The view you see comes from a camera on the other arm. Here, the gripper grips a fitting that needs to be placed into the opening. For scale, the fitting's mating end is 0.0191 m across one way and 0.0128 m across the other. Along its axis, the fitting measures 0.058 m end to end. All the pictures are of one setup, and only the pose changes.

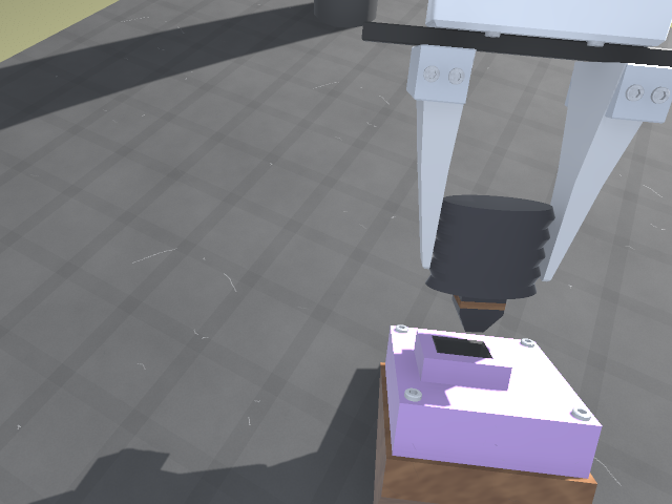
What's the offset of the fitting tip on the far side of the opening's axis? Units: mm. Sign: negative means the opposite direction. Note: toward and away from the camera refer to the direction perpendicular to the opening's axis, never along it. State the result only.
6.2
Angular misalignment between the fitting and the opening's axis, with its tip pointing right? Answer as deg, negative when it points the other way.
-1
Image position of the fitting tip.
[472, 328]
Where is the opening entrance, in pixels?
[461, 346]
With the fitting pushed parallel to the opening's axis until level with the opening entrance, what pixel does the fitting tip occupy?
[470, 343]
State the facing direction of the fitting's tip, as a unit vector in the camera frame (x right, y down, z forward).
[-0.07, 0.92, 0.38]

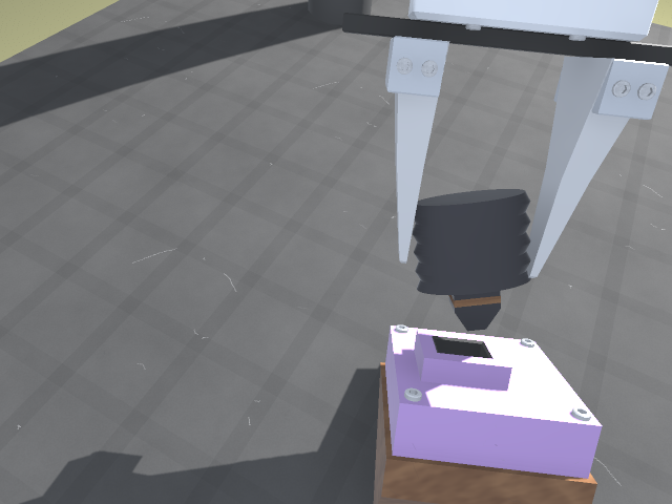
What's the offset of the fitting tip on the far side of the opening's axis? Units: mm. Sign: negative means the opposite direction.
3.8
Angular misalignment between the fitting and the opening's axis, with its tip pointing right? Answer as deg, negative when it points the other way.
11
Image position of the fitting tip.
[475, 327]
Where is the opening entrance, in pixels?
[461, 346]
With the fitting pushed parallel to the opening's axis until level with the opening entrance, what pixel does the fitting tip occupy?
[472, 345]
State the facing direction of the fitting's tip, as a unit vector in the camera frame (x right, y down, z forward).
[0.13, 0.94, 0.30]
